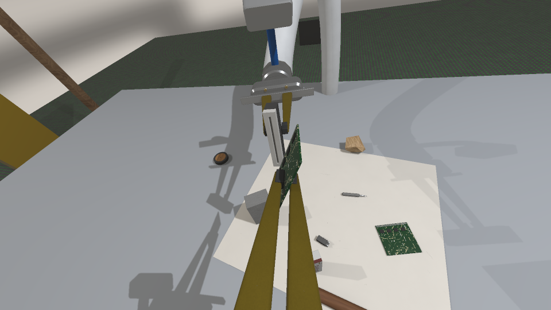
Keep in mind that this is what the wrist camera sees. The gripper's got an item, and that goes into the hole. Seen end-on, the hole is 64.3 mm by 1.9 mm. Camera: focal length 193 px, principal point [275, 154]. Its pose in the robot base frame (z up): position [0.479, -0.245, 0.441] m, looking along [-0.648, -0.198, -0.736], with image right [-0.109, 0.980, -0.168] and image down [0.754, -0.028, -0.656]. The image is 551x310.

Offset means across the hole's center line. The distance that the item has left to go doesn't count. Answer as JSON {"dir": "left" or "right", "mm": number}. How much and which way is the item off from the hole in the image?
{"dir": "right", "mm": 15.0}
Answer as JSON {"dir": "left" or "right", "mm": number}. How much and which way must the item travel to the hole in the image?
{"dir": "left", "mm": 15.0}
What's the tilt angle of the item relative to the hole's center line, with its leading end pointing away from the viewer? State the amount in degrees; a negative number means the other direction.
7
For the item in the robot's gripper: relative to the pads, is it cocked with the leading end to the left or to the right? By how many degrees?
1° left
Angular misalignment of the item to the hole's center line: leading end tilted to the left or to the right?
Left
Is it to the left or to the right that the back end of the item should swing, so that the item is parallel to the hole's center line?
Left
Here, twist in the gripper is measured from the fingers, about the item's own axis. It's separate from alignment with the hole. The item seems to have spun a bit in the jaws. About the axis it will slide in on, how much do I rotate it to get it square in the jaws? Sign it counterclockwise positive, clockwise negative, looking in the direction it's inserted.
14°
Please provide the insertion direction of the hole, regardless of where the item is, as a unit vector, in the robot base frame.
[-0.99, 0.00, -0.16]
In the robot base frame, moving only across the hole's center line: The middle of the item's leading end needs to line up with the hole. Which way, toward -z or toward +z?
-z
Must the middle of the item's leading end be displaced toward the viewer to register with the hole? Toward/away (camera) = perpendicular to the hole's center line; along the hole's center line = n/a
No
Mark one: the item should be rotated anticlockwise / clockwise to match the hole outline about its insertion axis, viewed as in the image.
anticlockwise
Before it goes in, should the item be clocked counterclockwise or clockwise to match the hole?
counterclockwise
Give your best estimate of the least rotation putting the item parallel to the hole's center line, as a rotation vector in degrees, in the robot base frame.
[1, 5, -5]
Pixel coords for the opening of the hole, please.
[274, 142]
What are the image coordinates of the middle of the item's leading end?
[286, 151]
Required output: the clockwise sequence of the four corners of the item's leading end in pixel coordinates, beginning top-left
[296, 124], [298, 125], [278, 174], [276, 173]
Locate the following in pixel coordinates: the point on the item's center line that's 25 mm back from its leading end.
[286, 166]
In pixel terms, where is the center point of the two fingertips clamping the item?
[286, 173]
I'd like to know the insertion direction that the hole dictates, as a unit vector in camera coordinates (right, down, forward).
[0.13, -0.64, 0.76]
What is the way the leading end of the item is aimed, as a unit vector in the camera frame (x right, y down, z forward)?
[0.06, -0.56, 0.82]
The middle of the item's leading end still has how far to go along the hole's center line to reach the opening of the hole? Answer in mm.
24.7 mm
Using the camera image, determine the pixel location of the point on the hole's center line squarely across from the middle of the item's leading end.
[270, 156]
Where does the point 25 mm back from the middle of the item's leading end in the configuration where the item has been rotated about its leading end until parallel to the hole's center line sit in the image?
[284, 168]
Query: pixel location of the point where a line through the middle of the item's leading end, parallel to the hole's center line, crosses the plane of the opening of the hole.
[288, 137]
